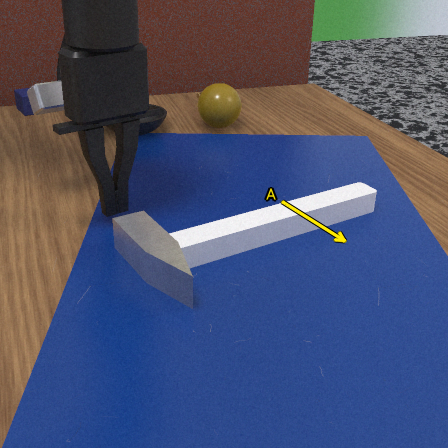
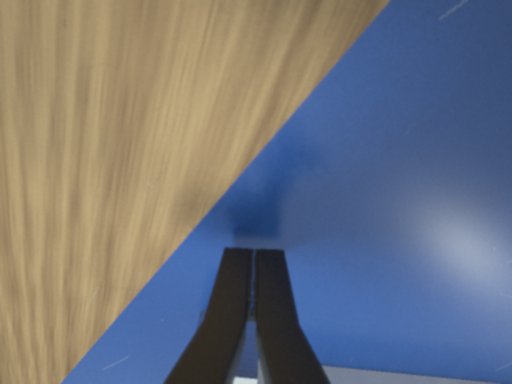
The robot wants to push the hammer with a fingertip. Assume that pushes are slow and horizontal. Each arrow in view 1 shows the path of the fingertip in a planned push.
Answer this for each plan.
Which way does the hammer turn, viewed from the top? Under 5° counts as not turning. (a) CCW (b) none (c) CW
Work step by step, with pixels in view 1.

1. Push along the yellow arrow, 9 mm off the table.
Center of mass: (168, 248)
Path: (282, 202) to (344, 240)
Looking along the push, its line passes 136 mm left of the center of mass.
Pushing on the left turns it clockwise.
Answer: c
